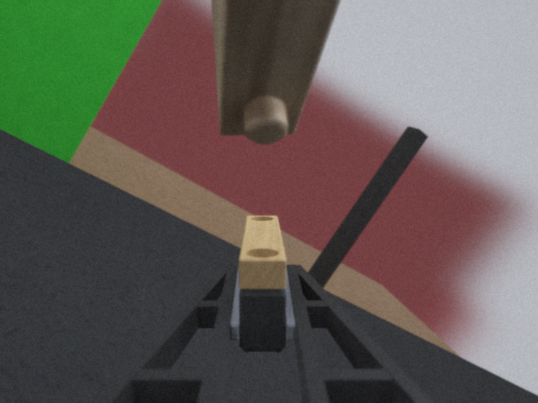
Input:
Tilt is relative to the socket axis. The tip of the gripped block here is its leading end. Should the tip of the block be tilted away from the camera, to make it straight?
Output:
Yes

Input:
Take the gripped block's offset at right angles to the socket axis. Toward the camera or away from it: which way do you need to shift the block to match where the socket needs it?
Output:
Away

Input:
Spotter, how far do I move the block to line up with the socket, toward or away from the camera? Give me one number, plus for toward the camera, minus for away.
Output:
-61.0 mm

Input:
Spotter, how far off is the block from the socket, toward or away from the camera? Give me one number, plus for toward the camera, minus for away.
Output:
+61.0 mm

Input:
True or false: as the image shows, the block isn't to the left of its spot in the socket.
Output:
True

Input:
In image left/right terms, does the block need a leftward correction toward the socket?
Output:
Yes

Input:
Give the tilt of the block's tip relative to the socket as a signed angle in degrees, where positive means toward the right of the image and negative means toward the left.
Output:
+6°
